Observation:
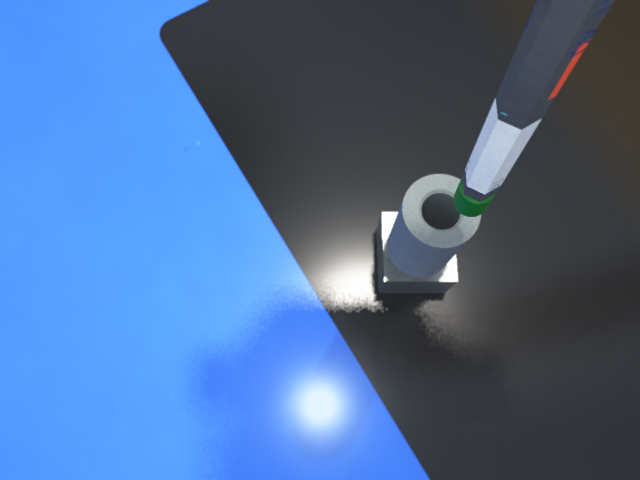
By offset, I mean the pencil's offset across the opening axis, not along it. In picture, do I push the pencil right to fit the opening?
No
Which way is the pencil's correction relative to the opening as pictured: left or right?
Left
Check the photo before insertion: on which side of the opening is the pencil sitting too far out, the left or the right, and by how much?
The right, 3.2 mm
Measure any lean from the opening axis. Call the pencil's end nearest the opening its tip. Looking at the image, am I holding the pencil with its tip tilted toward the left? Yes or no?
No
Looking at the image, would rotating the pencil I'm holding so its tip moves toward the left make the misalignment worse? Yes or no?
No
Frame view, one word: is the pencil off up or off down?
down
